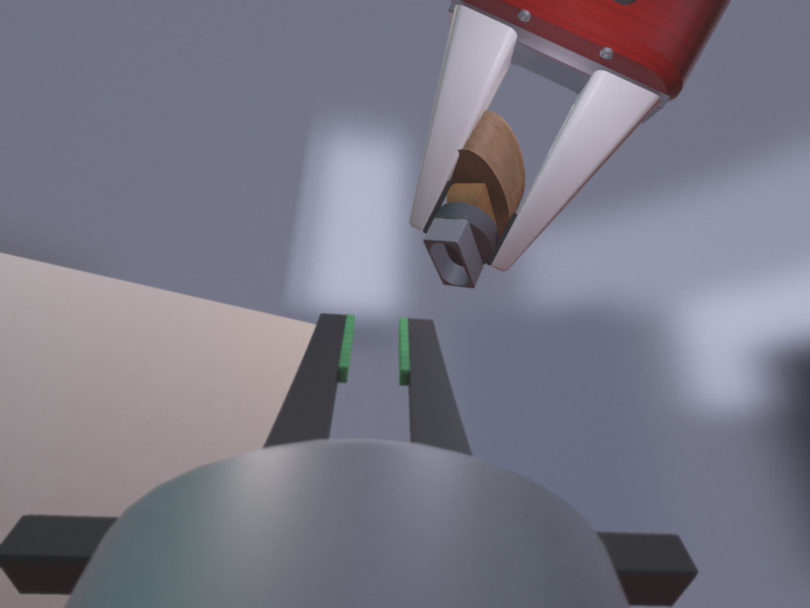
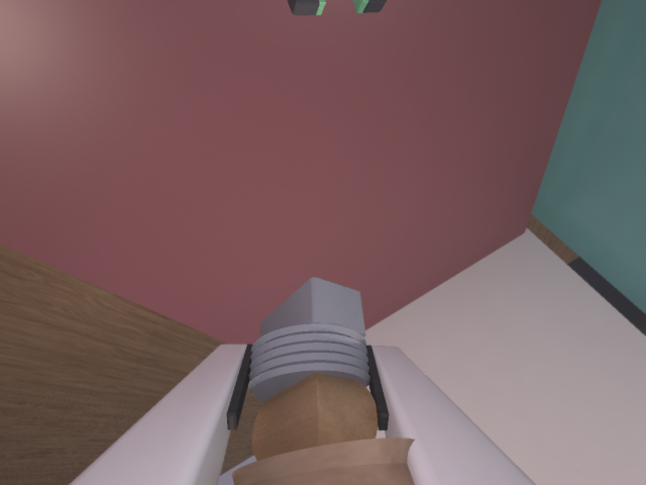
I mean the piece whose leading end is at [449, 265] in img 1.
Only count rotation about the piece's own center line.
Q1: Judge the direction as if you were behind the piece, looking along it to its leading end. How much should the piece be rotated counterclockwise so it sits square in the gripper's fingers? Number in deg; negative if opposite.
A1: 32
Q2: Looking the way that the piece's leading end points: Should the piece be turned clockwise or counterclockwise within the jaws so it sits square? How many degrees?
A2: Counterclockwise, 32 degrees
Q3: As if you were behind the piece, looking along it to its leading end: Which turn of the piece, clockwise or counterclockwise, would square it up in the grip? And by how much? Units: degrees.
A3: Counterclockwise, 32 degrees
